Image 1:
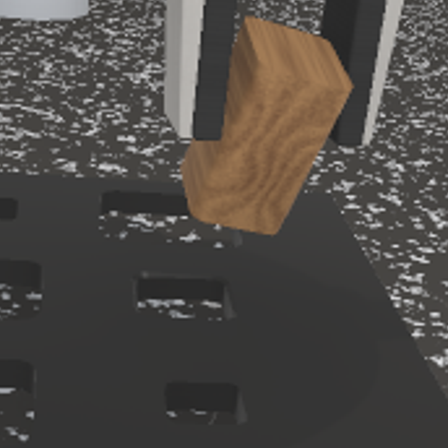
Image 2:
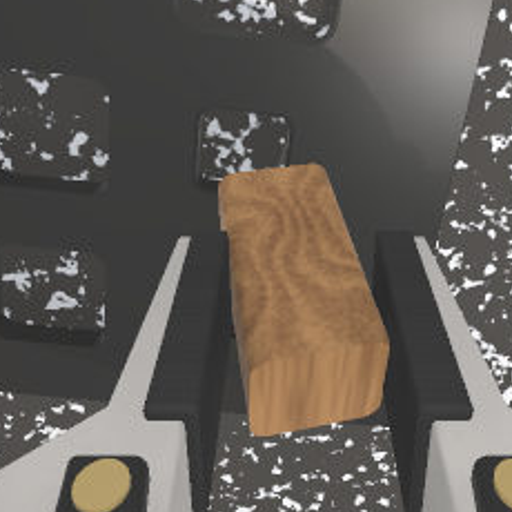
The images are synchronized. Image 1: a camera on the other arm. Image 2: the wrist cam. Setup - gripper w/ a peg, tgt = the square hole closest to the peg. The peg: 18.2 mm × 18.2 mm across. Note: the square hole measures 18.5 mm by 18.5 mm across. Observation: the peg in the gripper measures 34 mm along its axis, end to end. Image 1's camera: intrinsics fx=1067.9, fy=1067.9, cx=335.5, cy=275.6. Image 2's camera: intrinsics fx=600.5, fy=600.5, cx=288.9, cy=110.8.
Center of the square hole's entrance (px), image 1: [184, 295]
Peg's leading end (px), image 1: [229, 198]
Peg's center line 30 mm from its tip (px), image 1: [290, 69]
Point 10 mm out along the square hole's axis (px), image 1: [188, 249]
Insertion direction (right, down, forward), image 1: [-0.15, 0.90, 0.41]
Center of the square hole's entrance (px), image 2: [241, 154]
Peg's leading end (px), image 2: [272, 207]
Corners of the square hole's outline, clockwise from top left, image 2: [199, 107], [291, 118], [281, 199], [193, 190]
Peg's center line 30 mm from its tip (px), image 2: [312, 366]
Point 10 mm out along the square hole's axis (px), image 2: [237, 176]
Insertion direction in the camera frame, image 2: [0.00, -0.34, 0.94]
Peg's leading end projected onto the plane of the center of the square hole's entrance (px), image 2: [274, 157]
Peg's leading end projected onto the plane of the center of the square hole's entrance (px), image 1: [217, 295]

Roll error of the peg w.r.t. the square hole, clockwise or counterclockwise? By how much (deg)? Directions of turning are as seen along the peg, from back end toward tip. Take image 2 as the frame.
Counterclockwise, 7°

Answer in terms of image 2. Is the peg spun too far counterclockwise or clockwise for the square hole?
Counterclockwise

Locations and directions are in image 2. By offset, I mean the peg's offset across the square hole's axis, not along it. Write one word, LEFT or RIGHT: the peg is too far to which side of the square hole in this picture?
RIGHT

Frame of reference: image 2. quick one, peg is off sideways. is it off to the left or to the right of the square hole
to the right

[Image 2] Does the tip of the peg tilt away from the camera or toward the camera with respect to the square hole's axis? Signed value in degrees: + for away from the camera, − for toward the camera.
-15

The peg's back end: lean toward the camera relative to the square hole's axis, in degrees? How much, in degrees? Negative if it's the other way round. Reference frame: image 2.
-15

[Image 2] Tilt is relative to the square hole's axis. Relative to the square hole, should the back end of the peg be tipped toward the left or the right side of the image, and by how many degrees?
Toward the left side, 14 degrees

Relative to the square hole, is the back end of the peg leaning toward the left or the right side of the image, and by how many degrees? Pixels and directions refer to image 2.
Toward the right side, 14 degrees
